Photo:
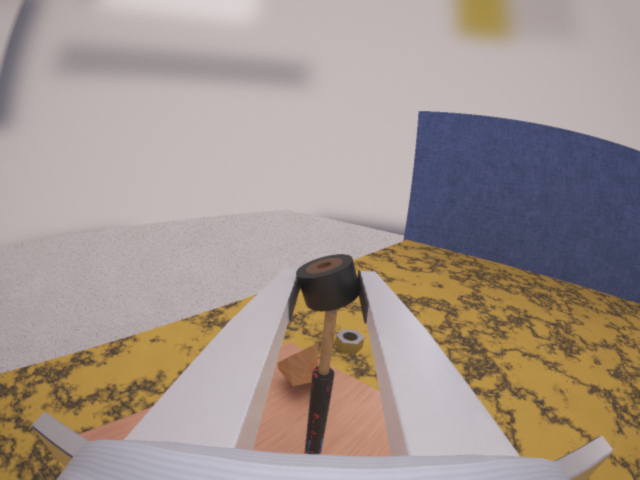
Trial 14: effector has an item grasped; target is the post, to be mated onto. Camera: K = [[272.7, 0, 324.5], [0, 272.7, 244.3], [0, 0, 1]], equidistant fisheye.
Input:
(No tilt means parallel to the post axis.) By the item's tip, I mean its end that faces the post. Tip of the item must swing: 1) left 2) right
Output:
1
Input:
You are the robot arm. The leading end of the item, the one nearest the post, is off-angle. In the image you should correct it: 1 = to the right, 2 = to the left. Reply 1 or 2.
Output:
2
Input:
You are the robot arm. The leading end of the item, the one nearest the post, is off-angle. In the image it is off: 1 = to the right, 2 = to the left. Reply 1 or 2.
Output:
1
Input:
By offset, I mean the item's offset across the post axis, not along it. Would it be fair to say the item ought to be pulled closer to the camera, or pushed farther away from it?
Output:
pushed
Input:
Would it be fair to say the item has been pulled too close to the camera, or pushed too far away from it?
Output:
pulled
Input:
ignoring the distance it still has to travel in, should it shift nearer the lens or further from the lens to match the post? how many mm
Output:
further from the lens, 3.9 mm
